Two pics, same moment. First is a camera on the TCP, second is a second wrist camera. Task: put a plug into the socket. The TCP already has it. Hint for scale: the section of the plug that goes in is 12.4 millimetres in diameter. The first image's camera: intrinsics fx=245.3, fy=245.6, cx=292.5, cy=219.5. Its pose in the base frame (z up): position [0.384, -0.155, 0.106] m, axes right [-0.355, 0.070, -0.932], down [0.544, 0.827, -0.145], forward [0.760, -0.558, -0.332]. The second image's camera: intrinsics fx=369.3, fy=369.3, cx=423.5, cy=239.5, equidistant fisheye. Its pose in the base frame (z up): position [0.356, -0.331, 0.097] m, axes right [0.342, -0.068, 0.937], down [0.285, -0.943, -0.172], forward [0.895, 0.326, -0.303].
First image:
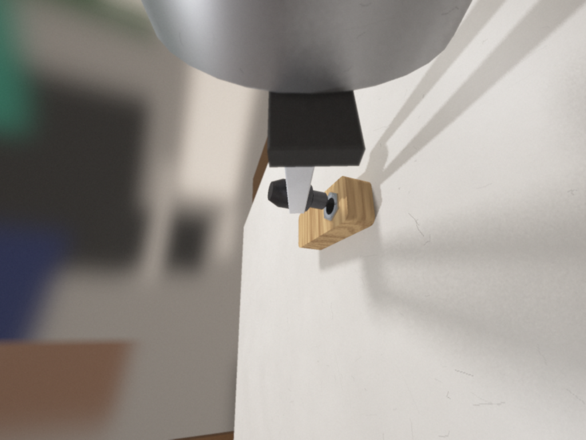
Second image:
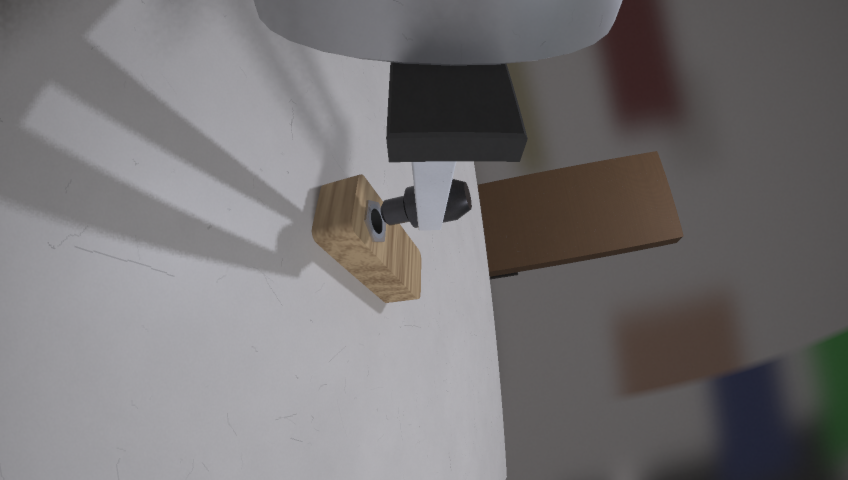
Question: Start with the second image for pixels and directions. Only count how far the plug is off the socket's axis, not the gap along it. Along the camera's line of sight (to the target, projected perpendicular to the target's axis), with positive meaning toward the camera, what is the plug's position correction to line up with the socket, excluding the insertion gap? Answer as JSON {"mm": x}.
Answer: {"mm": -4}
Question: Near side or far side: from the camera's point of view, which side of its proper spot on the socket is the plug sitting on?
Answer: Near side
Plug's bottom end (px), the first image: [325, 201]
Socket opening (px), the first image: [330, 206]
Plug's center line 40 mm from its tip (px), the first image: [270, 191]
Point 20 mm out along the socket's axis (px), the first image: [305, 201]
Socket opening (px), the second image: [376, 221]
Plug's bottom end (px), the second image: [384, 213]
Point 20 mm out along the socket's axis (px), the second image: [415, 213]
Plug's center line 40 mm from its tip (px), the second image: [467, 195]
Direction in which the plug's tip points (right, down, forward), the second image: [-0.94, 0.17, 0.30]
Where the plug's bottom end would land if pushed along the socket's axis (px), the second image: [372, 216]
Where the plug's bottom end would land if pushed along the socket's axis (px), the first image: [333, 203]
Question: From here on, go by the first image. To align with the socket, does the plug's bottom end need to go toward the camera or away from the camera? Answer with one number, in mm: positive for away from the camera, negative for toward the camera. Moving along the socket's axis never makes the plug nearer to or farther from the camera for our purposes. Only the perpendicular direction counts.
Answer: +4
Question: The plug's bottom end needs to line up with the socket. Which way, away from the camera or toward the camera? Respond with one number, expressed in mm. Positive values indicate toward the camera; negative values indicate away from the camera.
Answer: -4
